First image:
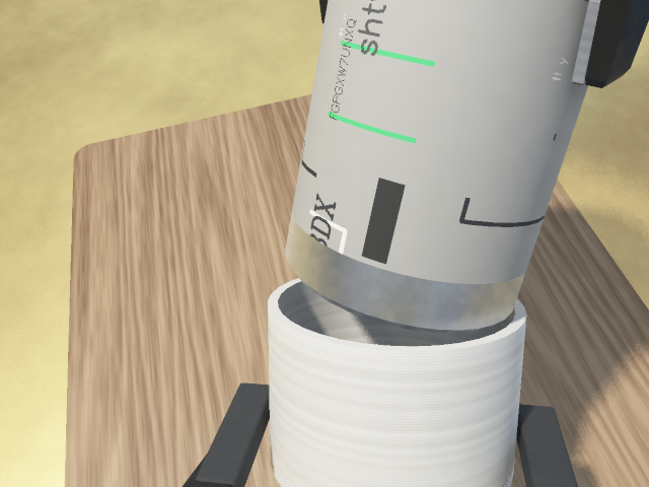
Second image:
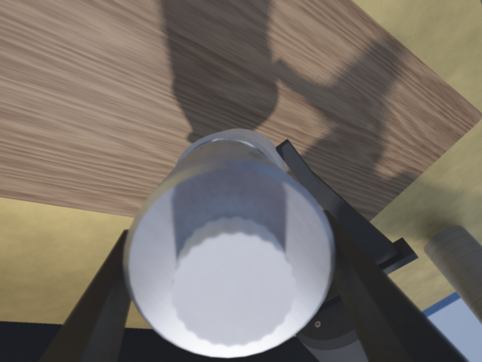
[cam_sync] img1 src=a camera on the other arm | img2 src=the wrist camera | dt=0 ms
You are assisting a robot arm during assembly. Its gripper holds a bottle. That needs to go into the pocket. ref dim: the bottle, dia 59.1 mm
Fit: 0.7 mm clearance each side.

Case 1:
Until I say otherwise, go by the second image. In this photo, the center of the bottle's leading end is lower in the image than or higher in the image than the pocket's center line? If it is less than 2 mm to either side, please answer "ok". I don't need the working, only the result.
ok

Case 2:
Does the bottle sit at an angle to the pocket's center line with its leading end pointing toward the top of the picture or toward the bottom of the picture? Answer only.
Down

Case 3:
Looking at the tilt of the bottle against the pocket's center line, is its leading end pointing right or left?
Left

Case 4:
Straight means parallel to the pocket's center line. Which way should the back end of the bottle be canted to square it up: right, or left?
It should be canted left.
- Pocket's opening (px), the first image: [394, 300]
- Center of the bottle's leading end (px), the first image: [397, 276]
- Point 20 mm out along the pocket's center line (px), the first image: [396, 224]
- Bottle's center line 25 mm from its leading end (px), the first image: [420, 183]
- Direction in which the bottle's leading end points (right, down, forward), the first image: [-0.19, 0.92, 0.34]
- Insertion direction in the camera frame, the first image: [-0.01, 0.98, 0.21]
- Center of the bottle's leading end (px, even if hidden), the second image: [225, 194]
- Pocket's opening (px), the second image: [226, 191]
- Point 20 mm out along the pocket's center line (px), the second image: [218, 201]
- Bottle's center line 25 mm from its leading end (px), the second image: [226, 206]
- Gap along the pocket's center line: 7 mm
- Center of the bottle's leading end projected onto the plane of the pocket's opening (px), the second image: [227, 191]
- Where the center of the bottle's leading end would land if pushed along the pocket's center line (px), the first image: [396, 300]
